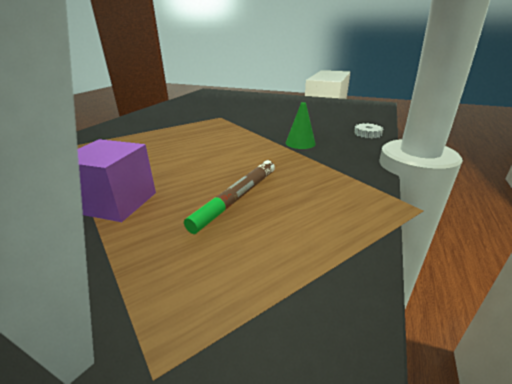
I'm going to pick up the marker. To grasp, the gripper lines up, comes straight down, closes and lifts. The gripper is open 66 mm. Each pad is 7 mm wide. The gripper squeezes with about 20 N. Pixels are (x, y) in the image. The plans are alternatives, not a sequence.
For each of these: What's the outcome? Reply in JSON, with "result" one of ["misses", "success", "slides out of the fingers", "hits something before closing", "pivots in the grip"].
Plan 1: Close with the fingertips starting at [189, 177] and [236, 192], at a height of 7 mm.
{"result": "hits something before closing"}
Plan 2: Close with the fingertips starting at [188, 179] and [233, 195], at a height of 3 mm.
{"result": "hits something before closing"}
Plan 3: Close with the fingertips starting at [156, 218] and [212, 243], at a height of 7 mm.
{"result": "misses"}
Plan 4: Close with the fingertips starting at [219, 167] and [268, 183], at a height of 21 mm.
{"result": "misses"}
